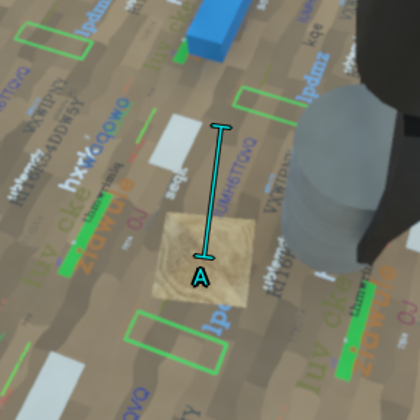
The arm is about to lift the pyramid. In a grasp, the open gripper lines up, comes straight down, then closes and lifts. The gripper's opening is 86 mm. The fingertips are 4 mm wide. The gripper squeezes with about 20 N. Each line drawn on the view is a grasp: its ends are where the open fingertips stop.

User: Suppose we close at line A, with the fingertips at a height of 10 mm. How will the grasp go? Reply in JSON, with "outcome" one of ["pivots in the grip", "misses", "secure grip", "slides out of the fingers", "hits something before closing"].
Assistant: {"outcome": "hits something before closing"}
